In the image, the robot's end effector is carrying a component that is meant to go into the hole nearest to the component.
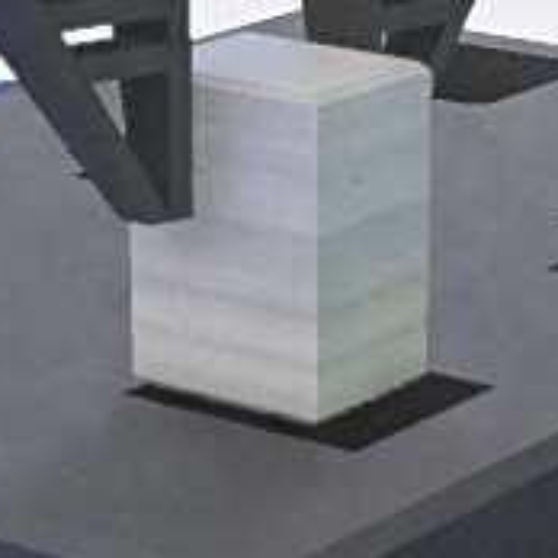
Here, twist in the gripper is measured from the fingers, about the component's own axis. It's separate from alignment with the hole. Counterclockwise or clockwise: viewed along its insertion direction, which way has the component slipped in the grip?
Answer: It has slipped counterclockwise in the grip.
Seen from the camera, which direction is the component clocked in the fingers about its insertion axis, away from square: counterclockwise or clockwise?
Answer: counterclockwise
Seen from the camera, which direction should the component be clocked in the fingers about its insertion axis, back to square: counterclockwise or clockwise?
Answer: clockwise
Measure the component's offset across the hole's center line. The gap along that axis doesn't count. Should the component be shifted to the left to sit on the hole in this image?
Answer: No
